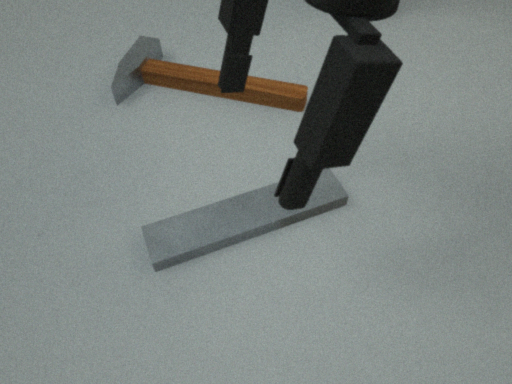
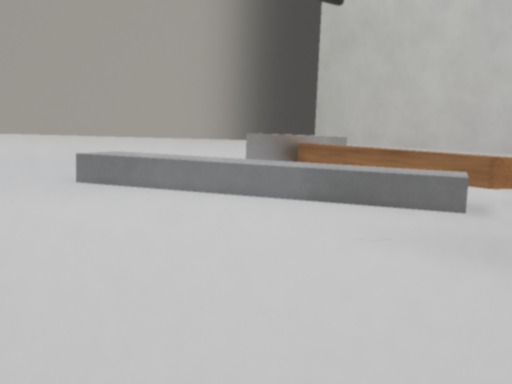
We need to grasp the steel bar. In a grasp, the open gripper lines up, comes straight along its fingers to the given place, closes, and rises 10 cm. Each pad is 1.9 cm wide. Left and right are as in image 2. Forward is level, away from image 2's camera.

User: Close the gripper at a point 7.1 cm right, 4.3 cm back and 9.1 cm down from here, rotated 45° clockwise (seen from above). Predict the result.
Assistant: It slips out as the fingers close.
